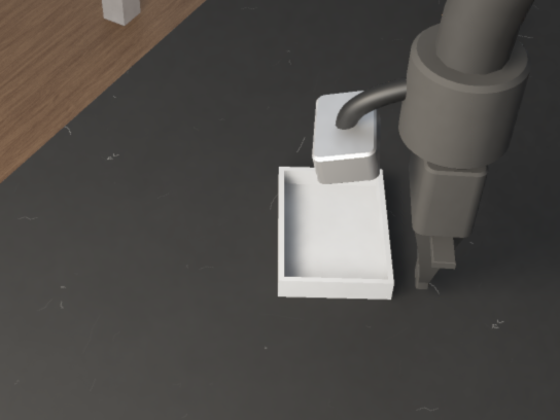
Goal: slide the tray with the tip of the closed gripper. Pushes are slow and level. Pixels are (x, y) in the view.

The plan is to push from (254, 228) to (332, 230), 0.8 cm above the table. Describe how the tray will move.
It slides along with almost no turn.
